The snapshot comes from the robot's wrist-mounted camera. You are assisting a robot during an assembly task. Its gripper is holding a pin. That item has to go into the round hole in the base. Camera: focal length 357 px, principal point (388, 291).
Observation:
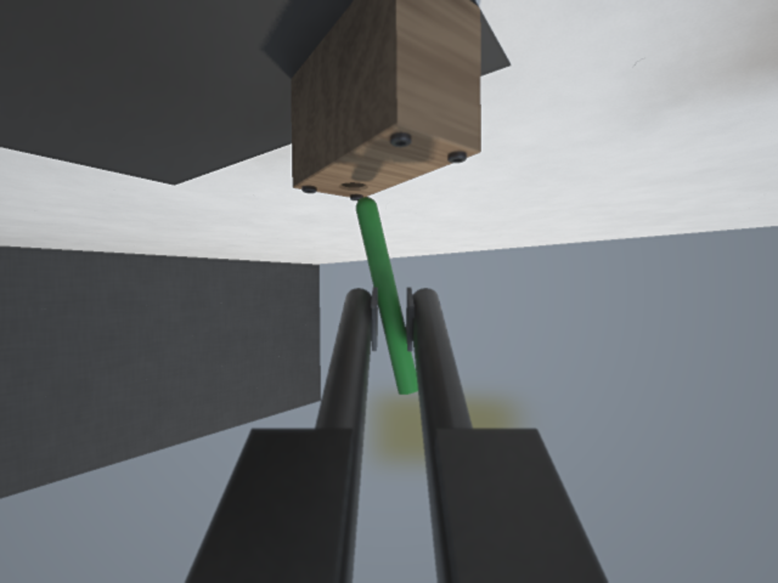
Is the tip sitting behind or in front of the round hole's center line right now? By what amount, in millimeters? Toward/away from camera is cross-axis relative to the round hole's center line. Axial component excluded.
in front, 8 mm
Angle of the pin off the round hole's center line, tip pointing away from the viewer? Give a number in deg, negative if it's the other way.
1
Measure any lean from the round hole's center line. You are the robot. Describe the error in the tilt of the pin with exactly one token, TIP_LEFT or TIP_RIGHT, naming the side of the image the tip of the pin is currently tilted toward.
TIP_LEFT
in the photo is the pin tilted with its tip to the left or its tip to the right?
left
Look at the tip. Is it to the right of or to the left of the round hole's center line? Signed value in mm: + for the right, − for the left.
4
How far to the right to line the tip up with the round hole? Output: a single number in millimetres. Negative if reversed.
-4
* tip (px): (364, 197)
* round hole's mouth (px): (353, 186)
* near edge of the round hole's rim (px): (353, 183)
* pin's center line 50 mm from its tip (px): (391, 316)
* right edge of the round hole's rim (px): (365, 186)
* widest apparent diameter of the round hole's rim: 24 px
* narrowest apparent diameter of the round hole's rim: 7 px
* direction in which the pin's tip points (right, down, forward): [-0.23, -0.97, -0.01]
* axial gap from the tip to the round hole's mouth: 7 mm
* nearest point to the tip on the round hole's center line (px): (353, 202)
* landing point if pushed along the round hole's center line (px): (363, 181)
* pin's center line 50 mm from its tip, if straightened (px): (365, 319)
